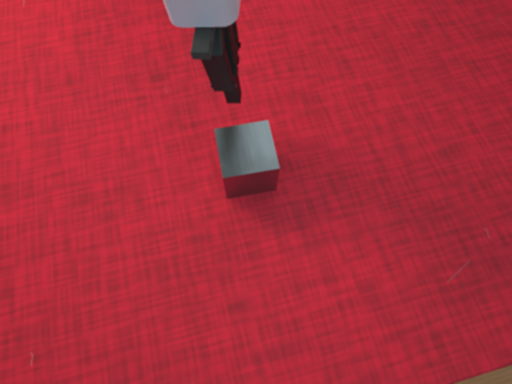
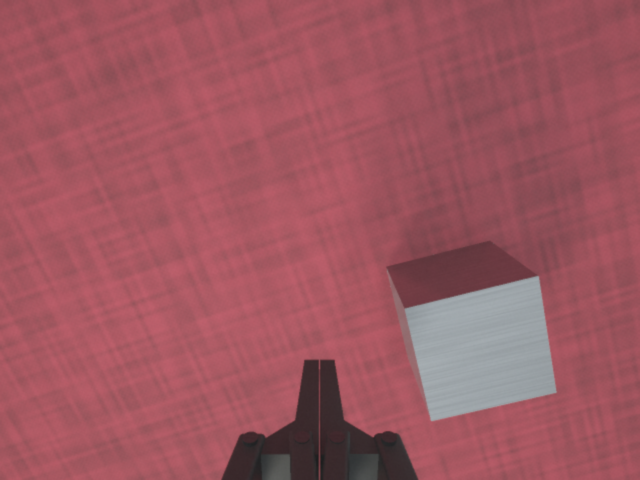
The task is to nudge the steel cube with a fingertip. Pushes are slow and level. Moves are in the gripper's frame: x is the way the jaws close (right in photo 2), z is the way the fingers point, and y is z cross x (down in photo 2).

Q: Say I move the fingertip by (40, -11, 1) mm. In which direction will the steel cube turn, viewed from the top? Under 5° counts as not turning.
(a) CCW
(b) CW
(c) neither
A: c

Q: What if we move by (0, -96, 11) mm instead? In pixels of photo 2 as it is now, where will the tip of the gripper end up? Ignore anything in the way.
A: (318, 111)

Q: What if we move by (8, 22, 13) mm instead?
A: (338, 397)
